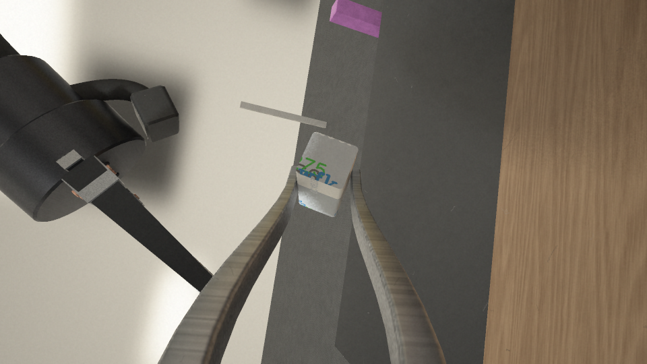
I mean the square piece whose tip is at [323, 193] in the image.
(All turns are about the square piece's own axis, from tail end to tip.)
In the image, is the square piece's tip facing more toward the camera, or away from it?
Away

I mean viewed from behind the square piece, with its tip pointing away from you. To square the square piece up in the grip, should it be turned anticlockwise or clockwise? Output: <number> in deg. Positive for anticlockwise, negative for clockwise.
17.8

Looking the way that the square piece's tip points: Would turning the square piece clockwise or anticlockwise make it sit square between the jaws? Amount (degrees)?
17.8° anticlockwise

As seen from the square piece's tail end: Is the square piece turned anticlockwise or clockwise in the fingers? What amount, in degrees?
17.8° clockwise

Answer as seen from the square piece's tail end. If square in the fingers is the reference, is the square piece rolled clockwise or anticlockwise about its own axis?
Clockwise
